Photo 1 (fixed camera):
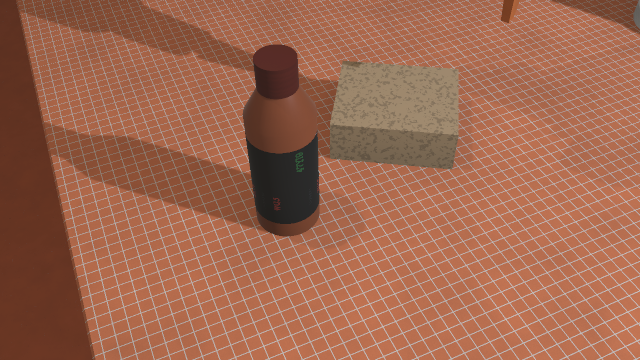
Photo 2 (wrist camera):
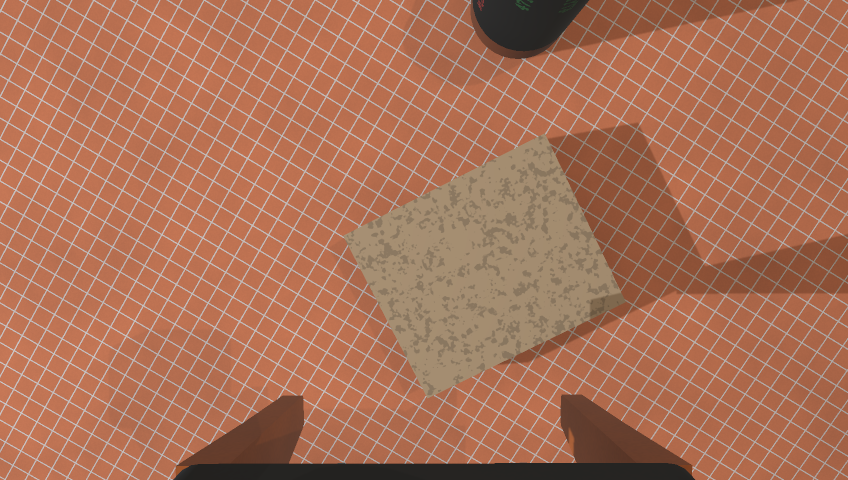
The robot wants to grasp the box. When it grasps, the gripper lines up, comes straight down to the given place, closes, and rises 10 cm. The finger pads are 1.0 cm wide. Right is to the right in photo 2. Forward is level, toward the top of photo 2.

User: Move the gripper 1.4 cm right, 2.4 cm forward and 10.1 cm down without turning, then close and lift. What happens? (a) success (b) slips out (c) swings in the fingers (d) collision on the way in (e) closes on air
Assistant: d

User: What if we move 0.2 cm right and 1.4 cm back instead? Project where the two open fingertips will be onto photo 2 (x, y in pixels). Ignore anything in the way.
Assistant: [310, 454] and [565, 454]

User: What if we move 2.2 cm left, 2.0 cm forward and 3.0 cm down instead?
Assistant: [262, 323] and [480, 321]

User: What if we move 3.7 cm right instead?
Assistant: [421, 410] and [680, 409]

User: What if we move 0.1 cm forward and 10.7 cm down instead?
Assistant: [353, 322] and [509, 321]

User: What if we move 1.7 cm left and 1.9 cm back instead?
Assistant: [252, 467] and [505, 466]

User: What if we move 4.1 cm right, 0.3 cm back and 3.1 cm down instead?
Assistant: [432, 382] and [649, 382]

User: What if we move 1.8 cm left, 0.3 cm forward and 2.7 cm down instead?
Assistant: [272, 371] and [492, 370]

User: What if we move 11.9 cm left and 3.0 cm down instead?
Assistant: [8, 375] and [223, 374]
